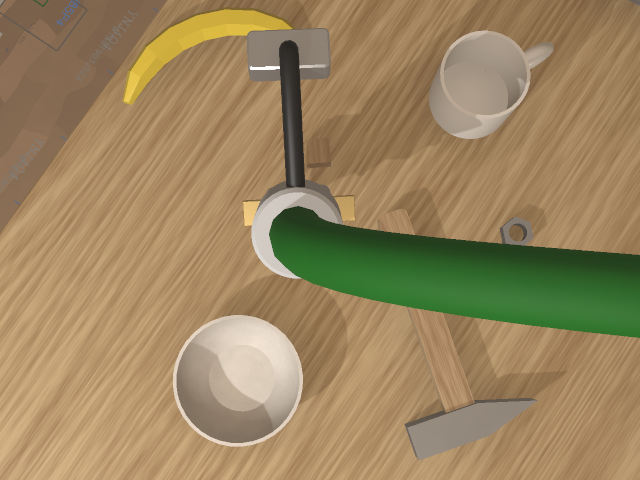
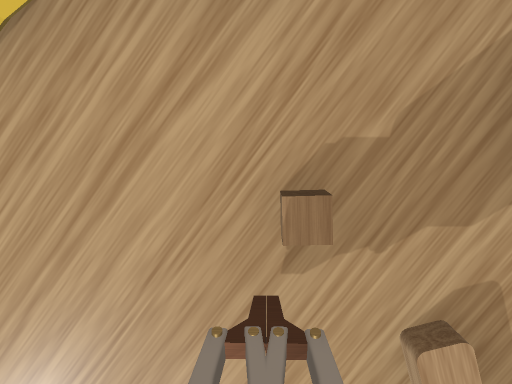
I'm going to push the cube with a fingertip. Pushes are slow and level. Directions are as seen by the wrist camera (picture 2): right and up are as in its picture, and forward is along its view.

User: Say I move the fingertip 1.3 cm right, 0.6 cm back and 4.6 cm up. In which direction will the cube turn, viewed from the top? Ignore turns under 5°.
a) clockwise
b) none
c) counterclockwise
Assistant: a

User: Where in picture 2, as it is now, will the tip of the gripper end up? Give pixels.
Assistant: (293, 208)

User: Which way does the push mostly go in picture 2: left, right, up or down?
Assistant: up

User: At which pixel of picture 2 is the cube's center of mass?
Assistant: (304, 216)
